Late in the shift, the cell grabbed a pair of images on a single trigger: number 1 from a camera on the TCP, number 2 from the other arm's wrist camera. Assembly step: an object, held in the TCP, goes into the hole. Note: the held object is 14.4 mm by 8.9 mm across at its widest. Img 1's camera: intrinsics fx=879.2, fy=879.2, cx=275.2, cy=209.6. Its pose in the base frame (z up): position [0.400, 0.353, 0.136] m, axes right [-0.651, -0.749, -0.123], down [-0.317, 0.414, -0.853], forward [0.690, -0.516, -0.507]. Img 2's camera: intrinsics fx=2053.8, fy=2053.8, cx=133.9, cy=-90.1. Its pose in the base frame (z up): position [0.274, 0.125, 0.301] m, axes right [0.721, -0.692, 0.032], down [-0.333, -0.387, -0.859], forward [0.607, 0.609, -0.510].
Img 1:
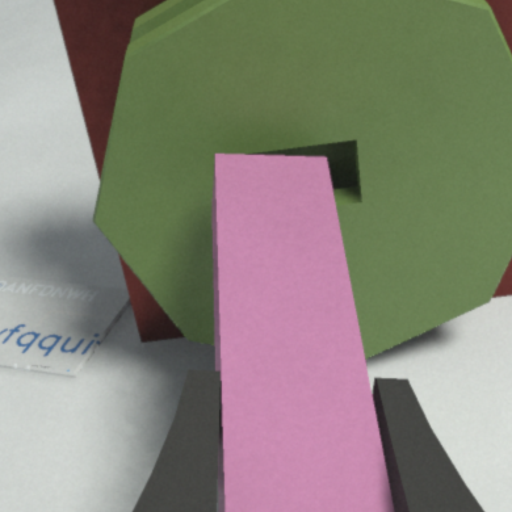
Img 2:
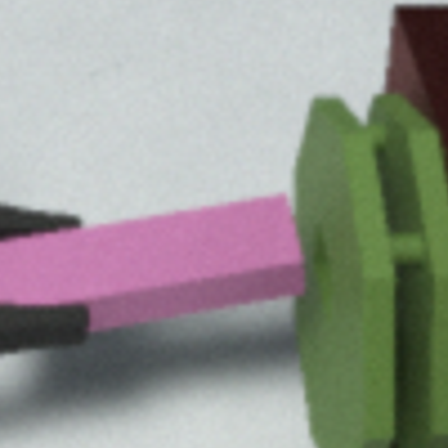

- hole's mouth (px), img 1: [303, 178]
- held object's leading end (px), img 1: [268, 182]
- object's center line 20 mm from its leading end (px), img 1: [279, 290]
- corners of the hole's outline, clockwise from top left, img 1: [243, 154], [356, 139], [362, 202], [252, 216]
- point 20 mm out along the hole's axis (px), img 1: [316, 259]
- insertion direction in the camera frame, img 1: [-0.05, -0.51, 0.86]
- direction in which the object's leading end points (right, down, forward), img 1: [-0.07, -0.64, 0.76]
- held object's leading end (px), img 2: [296, 242]
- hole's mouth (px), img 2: [323, 271]
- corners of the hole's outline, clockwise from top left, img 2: [317, 218], [334, 279], [329, 326], [313, 264]
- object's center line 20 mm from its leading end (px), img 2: [177, 263]
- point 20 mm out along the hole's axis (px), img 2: [202, 276]
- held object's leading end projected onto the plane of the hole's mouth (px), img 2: [319, 242]
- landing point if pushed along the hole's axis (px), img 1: [267, 168]
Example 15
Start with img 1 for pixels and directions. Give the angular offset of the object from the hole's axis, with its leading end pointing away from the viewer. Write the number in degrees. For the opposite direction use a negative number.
-10
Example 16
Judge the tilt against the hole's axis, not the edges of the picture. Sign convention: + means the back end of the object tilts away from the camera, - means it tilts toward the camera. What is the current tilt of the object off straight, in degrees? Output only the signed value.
+10
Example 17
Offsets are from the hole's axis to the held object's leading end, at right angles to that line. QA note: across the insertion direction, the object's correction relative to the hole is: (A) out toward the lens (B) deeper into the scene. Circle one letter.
B
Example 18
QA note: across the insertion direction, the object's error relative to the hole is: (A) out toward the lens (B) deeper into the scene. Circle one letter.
A
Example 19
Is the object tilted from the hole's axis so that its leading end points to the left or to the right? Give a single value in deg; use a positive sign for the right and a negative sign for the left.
0
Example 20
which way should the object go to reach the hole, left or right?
right
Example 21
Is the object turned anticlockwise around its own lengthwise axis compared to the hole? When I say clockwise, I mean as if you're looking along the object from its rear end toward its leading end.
no
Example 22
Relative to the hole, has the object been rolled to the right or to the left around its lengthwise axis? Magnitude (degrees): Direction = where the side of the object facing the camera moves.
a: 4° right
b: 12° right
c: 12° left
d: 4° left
b
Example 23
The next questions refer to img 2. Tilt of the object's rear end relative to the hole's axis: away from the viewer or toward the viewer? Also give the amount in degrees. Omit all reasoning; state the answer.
6° away
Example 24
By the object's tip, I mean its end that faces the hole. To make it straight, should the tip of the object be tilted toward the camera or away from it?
The tip should be tilted 6° away from the camera.
